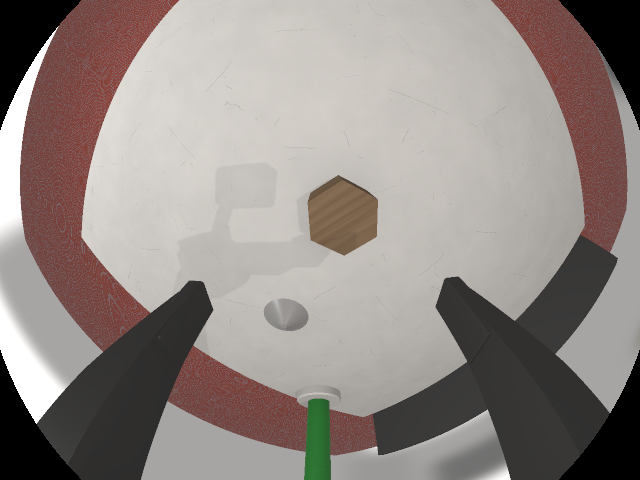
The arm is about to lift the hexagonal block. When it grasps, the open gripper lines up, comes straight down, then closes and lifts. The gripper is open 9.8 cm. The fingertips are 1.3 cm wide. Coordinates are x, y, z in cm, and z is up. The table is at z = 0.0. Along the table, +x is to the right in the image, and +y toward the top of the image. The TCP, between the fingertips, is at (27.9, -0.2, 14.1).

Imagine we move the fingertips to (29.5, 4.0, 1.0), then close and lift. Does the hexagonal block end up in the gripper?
No.

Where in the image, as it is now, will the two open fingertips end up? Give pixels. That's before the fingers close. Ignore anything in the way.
(287, 168) and (392, 168)

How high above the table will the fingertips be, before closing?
1.0 cm

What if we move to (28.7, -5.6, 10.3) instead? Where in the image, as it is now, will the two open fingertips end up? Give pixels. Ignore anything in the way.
(263, 325) and (402, 321)

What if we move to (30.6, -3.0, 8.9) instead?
(289, 284) and (427, 279)
